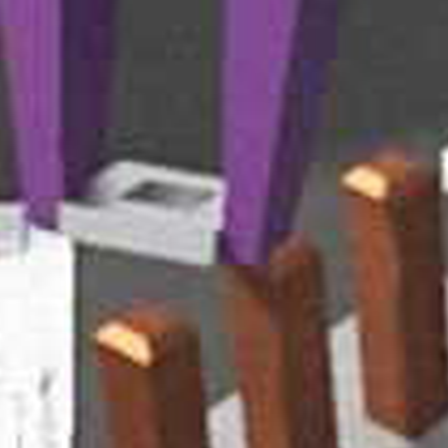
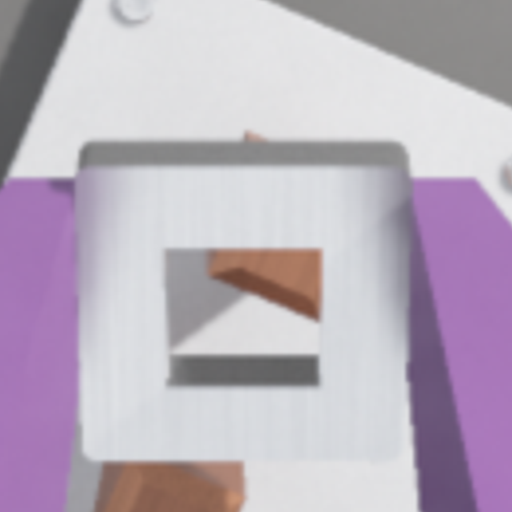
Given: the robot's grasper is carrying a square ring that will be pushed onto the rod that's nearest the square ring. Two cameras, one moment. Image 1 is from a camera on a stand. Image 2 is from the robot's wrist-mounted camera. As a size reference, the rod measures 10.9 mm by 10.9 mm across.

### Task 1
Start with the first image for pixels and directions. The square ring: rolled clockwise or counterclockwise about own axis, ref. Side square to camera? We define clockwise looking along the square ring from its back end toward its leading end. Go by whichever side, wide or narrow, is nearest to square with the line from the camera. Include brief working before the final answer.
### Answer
Across its leading end, its midline runs from [87, 216] to [245, 245]
Square to the camera, that would run from [80, 225] to [250, 237]
So it's rolled about 21° clockwise
=> clockwise
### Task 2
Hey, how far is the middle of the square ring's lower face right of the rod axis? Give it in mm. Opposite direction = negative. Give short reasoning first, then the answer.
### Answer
Leading end at [166, 231], rod at [146, 322]
Gap along the axis ≈ 17.0 mm
Pushed straight on, it lands at [176, 321]
Its miss has a component of 30.7 px right
Scale that way ≈ 6.65 px/mm
Offset = 30.7 / 6.65 = 4.6 mm
=> 4.6
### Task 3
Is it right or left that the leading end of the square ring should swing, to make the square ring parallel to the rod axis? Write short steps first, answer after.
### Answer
Leading end at [166, 231]
10 mm back along its center line: [169, 167]
If it were straight, that would be at [159, 176]
The difference has a component of 11.1 px right
At about 6.82 px/mm, that's 11.1 / 6.82 = 1.6 mm
Its back end leans asin(1.6 / 10) = 9° that way, so its leading end points left
=> right
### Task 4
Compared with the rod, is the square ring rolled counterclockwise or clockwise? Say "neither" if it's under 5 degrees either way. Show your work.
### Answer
Across its leading end, its midline runs from [87, 216] to [245, 245]
Matched to the rod, that would run from [107, 209] to [226, 253]
So it's rolled about 24° counterclockwise
=> counterclockwise
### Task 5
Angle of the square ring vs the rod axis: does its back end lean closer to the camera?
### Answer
no
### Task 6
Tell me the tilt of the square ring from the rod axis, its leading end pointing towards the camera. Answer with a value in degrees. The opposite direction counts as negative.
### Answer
17
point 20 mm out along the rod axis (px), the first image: [132, 215]
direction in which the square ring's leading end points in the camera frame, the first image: [-0.14, 0.93, 0.35]
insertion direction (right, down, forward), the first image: [-0.05, 0.77, 0.64]
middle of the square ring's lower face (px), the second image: [243, 286]
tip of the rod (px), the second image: [291, 245]
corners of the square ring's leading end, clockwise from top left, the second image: [78, 137], [408, 138], [399, 426], [87, 425]
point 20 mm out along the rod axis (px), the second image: [301, 272]
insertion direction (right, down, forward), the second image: [-0.03, -0.11, 0.99]
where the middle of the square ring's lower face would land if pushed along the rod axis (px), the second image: [239, 262]
